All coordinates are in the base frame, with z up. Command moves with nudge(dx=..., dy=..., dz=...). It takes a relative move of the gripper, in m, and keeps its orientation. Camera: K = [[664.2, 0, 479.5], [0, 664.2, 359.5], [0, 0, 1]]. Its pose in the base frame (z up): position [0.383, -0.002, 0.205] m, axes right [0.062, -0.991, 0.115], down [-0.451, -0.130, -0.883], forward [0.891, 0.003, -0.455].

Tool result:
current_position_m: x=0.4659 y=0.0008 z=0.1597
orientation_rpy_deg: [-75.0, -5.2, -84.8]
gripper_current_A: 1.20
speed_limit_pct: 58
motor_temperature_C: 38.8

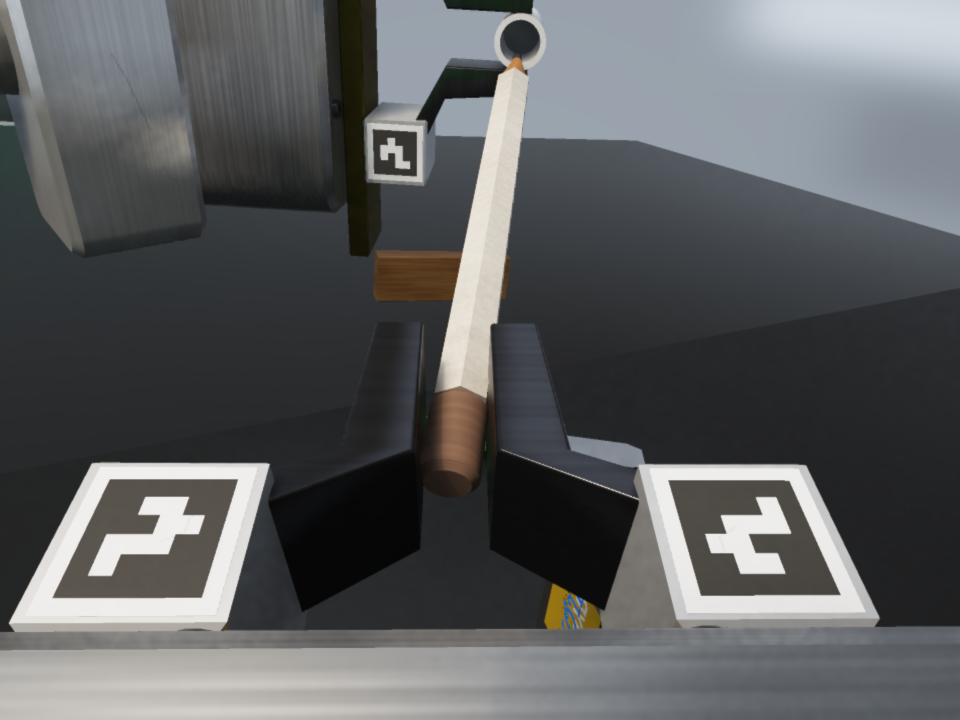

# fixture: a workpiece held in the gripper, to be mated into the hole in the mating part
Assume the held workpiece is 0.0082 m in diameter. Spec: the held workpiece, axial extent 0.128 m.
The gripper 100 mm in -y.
nudge(dx=0.0000, dy=-0.1000, dz=0.0000)
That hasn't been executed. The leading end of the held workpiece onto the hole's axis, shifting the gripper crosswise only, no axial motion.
nudge(dx=-0.0002, dy=-0.0001, dz=0.0029)
